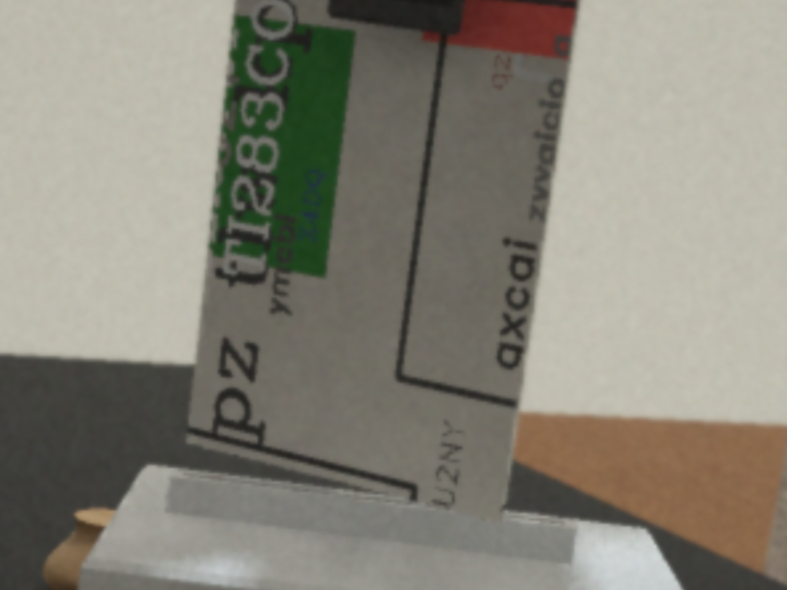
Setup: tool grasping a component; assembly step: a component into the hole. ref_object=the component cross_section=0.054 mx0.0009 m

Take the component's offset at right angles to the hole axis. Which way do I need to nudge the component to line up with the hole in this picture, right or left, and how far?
Right, 6 mm
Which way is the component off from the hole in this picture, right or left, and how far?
Left, 6 mm
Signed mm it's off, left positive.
6 mm
